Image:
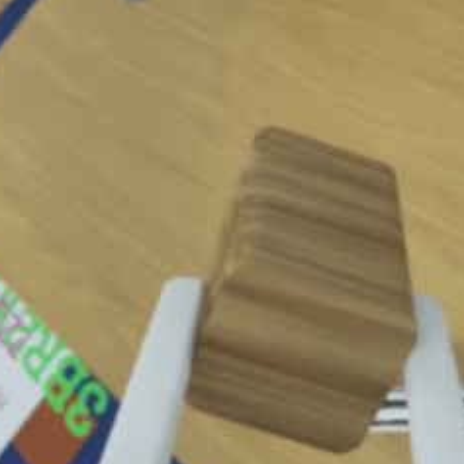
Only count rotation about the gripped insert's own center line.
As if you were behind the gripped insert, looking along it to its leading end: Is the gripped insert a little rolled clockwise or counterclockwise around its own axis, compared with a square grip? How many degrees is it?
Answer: 17.4° clockwise
